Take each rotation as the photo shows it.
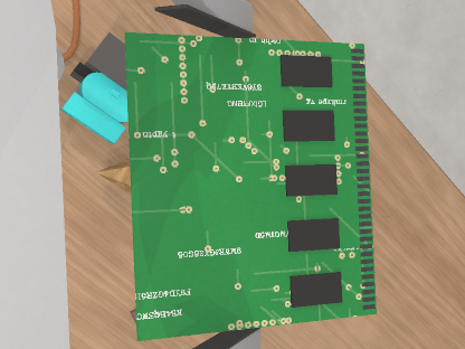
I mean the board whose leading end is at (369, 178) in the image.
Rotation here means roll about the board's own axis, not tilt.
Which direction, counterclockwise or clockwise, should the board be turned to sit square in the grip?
Clockwise
